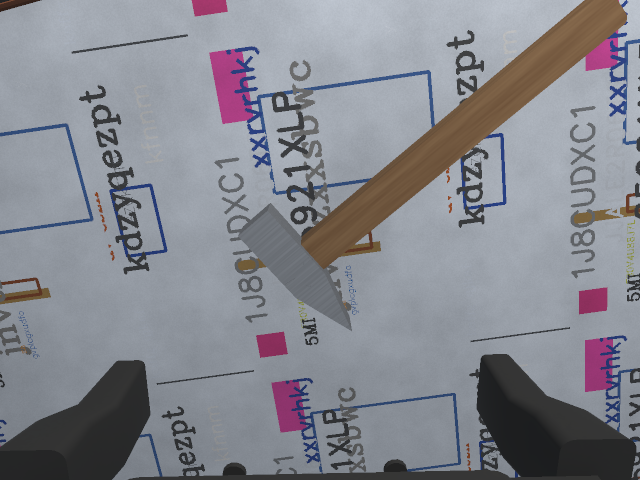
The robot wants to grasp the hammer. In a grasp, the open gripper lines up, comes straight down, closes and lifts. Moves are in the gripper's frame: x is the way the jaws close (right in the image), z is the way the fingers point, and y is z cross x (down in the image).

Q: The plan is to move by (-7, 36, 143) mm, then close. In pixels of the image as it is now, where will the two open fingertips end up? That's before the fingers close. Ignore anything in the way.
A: (215, 310) and (386, 308)

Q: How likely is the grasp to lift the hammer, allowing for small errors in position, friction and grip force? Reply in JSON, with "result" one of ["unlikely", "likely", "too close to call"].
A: {"result": "likely"}
